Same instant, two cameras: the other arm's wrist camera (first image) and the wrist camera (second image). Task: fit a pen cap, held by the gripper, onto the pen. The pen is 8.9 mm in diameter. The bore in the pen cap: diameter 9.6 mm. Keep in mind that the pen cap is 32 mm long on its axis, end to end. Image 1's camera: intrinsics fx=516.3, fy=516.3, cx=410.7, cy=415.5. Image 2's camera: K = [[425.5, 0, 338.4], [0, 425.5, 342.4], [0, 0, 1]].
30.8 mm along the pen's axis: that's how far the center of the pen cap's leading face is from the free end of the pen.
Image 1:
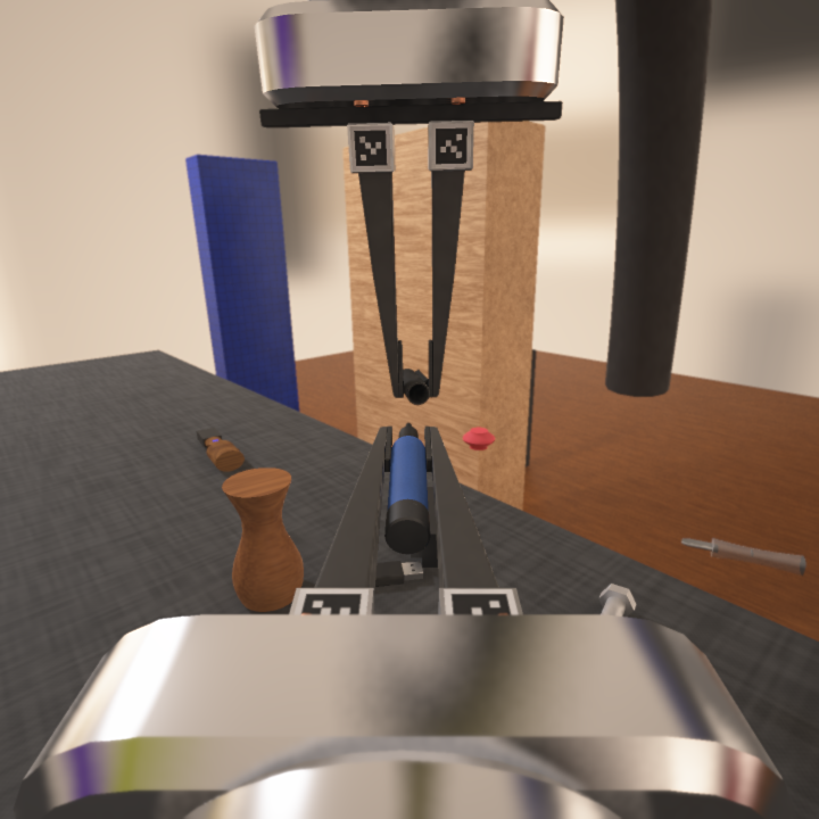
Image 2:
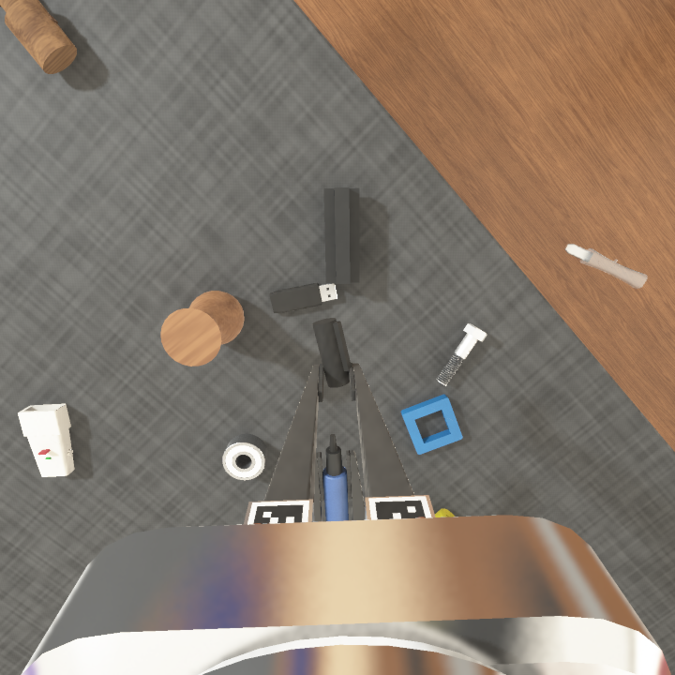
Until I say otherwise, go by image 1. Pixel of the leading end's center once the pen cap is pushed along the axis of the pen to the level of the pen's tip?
[419, 420]
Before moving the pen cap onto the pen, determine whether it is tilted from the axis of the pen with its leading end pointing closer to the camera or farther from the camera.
closer
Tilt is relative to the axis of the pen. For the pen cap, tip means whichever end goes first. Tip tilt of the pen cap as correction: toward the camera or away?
As correction, the tip should be tilted 7° away from the camera.
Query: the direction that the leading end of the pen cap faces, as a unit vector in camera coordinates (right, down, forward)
[0.18, 0.29, -0.94]
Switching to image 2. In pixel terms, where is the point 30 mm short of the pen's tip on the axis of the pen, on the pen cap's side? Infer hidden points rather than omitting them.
[329, 383]
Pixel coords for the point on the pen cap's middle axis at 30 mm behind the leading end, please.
[324, 325]
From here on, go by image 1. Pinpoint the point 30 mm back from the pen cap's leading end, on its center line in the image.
[407, 379]
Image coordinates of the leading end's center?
[418, 393]
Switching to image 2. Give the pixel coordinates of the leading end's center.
[339, 383]
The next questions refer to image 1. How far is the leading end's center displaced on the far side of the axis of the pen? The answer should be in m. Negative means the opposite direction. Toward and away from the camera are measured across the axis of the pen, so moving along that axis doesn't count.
-0.0021
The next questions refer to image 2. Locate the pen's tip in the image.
[332, 435]
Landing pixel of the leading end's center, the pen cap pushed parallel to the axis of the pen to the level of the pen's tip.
[341, 437]
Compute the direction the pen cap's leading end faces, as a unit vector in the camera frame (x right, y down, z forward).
[0.23, 0.94, 0.24]
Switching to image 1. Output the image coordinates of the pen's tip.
[408, 425]
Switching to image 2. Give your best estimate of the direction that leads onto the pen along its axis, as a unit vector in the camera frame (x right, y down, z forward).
[0.04, 0.93, 0.35]
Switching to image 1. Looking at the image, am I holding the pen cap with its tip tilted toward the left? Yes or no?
No
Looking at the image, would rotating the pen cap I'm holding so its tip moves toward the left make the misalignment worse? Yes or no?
No
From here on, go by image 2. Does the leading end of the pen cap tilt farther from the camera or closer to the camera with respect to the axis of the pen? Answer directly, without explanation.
closer
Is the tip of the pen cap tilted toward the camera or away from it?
toward
